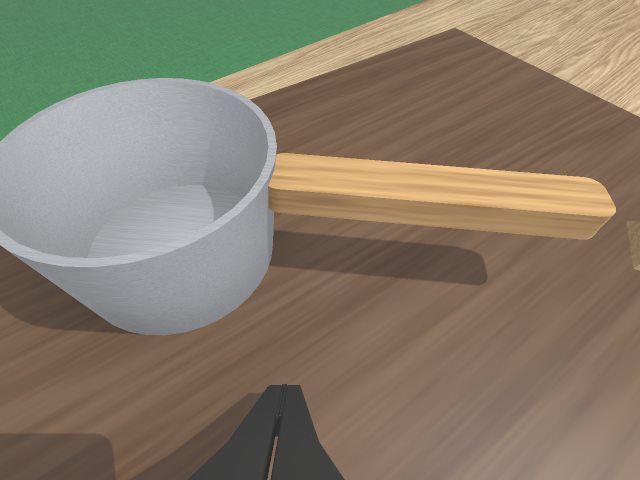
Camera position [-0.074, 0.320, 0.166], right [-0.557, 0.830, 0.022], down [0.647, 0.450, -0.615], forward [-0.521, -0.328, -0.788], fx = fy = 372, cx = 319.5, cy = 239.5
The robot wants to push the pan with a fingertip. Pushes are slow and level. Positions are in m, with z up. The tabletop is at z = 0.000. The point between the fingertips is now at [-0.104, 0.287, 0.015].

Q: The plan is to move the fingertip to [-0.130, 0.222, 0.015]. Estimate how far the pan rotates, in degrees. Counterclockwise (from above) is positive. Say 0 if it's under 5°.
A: 0

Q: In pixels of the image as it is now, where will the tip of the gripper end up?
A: [210, 265]

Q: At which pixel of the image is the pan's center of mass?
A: [185, 216]

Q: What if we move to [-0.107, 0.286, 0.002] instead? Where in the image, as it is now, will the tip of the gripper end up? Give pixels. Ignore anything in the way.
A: [288, 391]
